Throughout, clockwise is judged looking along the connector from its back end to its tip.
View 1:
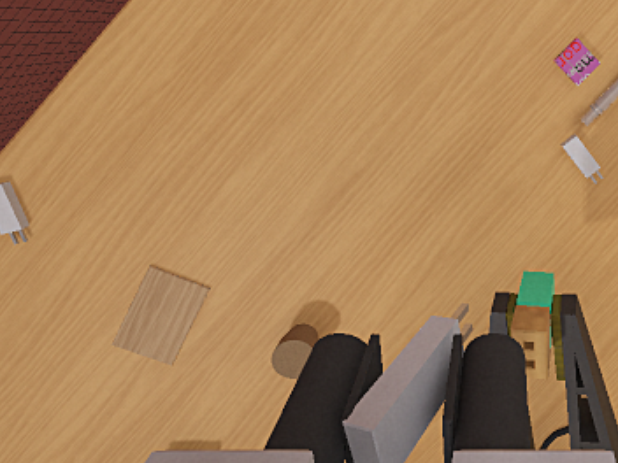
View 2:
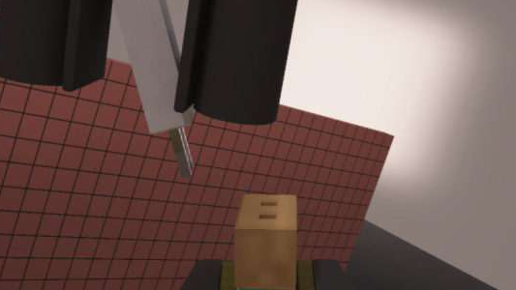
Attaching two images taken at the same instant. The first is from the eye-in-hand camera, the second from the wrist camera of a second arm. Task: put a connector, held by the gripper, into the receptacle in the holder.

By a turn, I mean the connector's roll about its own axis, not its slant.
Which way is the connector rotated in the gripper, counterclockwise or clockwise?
counterclockwise
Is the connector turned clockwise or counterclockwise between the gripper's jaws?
counterclockwise
